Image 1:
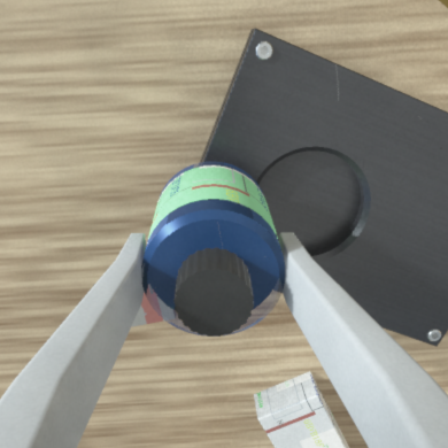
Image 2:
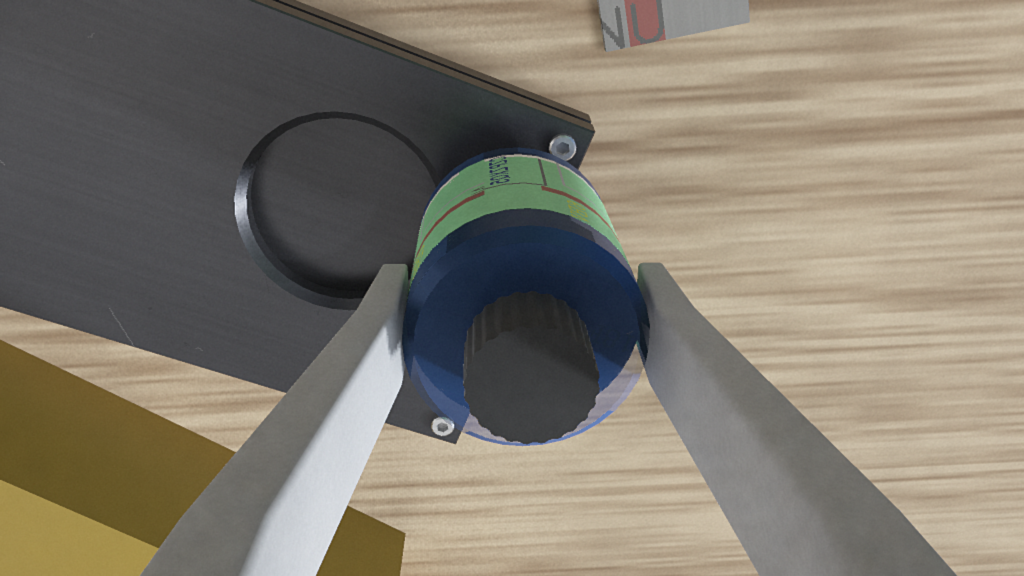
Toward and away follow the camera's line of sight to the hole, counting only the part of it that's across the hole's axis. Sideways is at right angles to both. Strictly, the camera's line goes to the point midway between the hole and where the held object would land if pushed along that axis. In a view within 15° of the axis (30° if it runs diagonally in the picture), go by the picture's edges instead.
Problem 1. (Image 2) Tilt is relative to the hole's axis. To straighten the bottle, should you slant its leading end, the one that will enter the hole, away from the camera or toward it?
toward
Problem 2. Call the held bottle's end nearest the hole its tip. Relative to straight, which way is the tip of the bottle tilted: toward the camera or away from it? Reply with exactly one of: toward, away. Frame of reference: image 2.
away
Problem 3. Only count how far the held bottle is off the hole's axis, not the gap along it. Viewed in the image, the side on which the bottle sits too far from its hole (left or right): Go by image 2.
Right
